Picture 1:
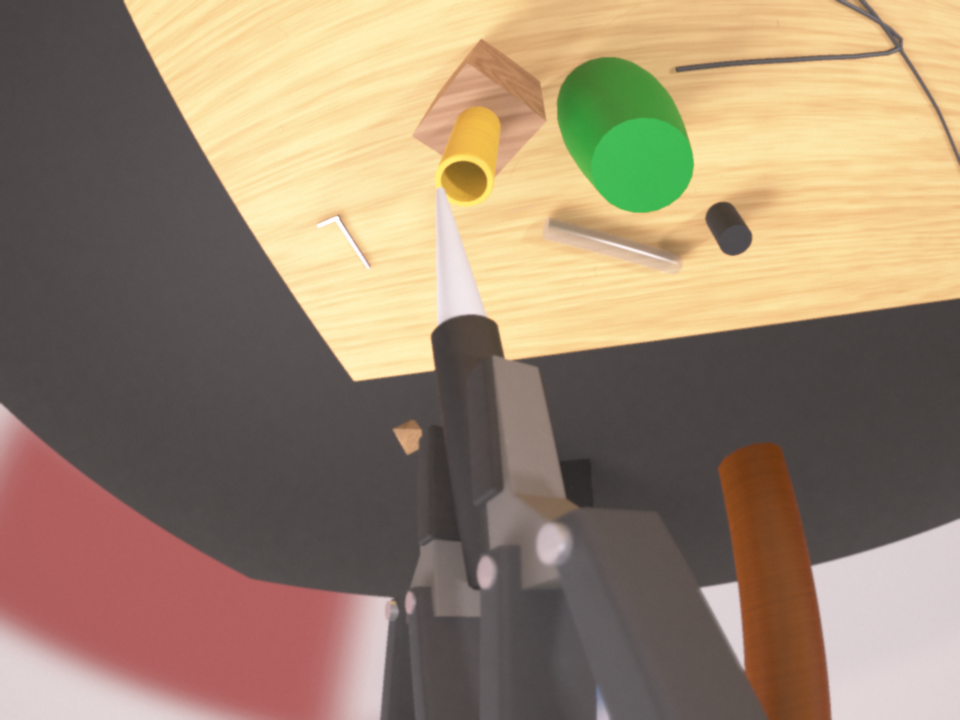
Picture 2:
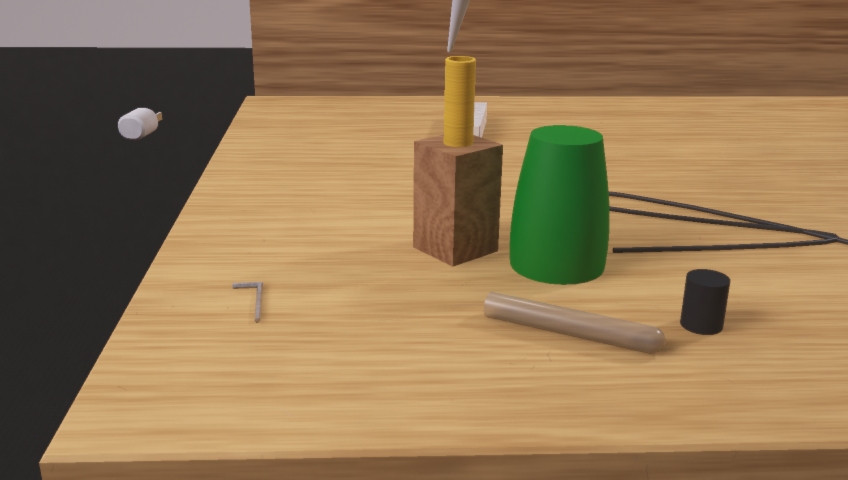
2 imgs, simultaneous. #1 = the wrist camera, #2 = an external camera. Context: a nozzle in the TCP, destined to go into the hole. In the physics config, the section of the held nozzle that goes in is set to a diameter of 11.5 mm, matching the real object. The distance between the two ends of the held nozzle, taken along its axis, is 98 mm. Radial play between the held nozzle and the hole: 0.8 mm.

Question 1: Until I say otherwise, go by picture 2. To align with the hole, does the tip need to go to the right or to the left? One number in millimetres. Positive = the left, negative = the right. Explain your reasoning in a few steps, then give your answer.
Tip at [449, 51], hole at [460, 58]
Gap along the axis ≈ 3.9 mm
Pushed straight in, it lands at [449, 58]
Its miss has a component of 11.5 px to the left
Scale that way ≈ 1.87 px/mm
Offset = 11.5 / 1.87 = 6.1 mm
Final answer: -6.1
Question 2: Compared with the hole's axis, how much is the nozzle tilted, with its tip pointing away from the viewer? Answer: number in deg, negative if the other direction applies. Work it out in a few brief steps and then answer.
If it were straight, the nozzle would be seen about 79° from end-on
It's seen about 60° from end-on
Its tail end leans 79 - 60 = 19° toward the viewer, so its tip points away from the viewer
Final answer: 19
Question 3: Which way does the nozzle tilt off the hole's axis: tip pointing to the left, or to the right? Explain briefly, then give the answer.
Tip at [449, 51]
20 mm back along its center line: [456, 17]
If it were straight, that would be at [450, 13]
The difference has a component of 6.7 px to the right
At about 1.91 px/mm, that's 6.7 / 1.91 = 3.5 mm
Its tail end leans asin(3.5 / 20) = 10° that way, so its tip points to the left
Final answer: left
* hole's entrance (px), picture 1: [464, 181]
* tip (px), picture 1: [440, 190]
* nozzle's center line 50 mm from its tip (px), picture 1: [468, 354]
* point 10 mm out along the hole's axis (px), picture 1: [459, 198]
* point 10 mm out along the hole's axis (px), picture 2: [461, 40]
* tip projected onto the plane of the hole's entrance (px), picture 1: [442, 184]
